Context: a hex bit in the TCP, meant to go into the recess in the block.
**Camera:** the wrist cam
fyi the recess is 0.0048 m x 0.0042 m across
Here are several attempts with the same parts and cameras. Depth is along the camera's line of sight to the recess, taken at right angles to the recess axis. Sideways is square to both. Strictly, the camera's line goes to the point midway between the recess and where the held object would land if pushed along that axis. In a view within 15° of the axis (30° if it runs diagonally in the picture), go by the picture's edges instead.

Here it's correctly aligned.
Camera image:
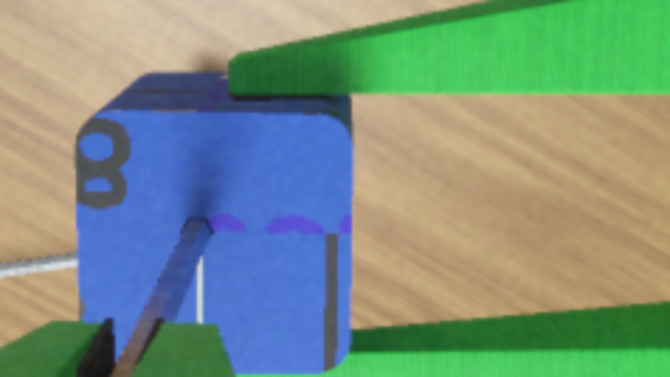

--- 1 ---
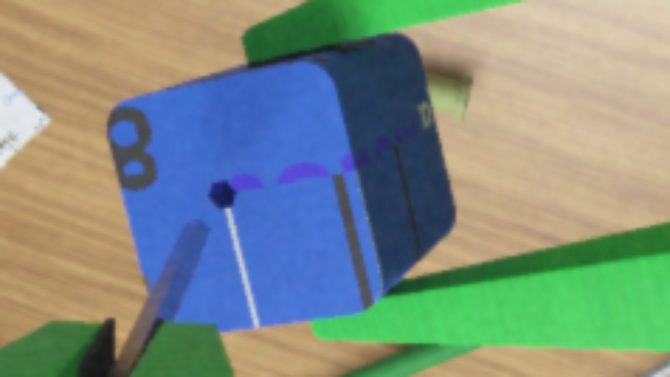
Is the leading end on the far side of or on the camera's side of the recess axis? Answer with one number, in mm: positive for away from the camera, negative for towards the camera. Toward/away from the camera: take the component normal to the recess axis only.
-0.4
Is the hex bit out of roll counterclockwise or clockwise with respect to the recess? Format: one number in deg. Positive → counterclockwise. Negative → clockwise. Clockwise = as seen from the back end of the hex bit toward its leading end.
-1
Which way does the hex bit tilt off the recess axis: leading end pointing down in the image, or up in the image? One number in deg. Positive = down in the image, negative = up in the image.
-9
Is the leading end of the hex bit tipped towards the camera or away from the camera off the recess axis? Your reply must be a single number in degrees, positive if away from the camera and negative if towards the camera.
18
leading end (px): [196, 232]

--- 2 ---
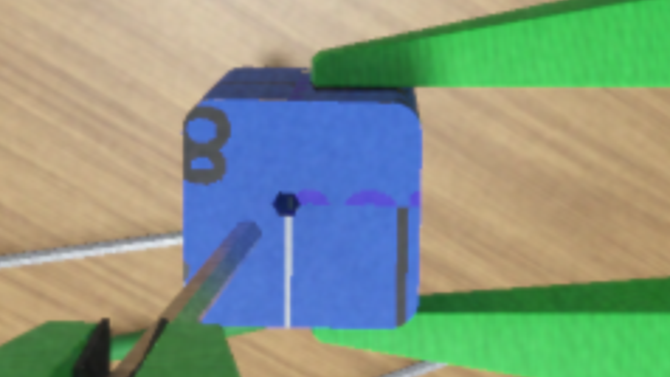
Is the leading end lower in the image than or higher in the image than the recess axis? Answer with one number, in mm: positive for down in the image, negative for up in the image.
-2.7
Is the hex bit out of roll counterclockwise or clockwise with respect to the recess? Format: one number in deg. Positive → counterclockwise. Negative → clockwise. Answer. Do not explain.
8
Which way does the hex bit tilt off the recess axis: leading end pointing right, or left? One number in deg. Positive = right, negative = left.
5
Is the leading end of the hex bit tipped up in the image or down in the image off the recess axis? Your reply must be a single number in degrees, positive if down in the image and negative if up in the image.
0
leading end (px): [248, 233]

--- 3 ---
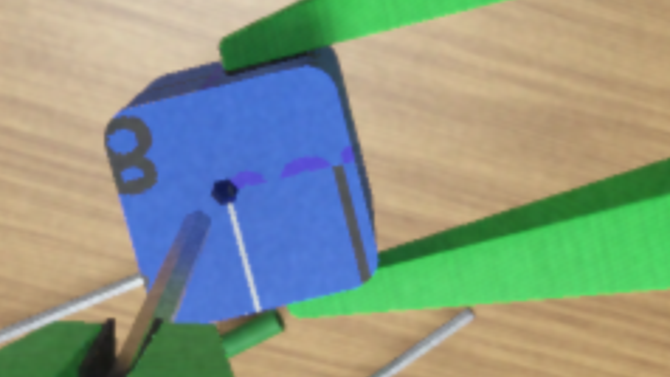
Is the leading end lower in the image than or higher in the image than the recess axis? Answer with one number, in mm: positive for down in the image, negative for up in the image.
-2.1
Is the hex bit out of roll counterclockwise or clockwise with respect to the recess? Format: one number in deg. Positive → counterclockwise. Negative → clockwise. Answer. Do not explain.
7
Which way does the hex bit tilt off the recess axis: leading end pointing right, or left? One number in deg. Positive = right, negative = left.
0
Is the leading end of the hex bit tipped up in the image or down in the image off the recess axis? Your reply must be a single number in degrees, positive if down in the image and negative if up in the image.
-1
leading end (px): [198, 223]

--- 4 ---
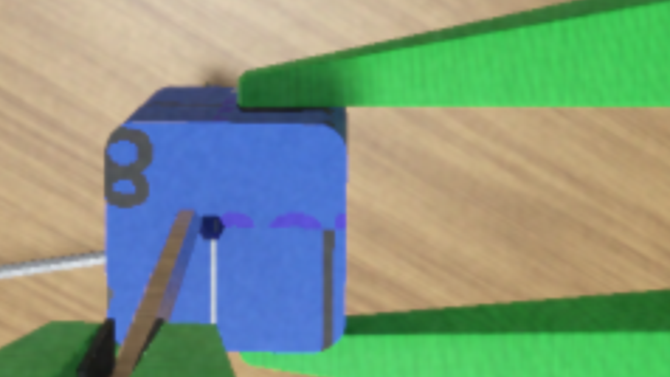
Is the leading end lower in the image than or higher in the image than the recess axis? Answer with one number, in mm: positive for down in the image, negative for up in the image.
-7.2
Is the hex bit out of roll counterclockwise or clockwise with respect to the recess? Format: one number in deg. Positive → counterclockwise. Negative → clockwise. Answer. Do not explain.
0
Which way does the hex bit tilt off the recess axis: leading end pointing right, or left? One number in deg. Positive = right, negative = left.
-1
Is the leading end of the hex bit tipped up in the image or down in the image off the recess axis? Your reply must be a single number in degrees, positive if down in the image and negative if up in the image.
-2
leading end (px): [187, 221]
